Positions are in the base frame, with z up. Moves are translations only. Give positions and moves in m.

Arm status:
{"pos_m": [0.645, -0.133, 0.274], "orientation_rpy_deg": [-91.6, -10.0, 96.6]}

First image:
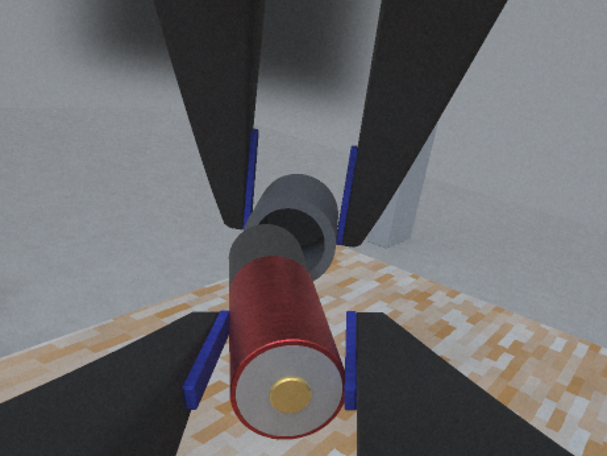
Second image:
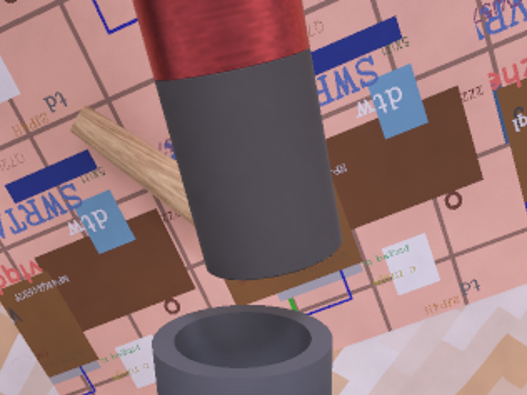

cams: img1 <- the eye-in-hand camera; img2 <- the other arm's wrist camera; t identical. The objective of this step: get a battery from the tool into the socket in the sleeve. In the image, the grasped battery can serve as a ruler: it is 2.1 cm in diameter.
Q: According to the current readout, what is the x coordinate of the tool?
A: 0.645 m

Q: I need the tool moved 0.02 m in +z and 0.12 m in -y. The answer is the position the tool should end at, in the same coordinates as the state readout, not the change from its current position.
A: [0.645, -0.253, 0.294]
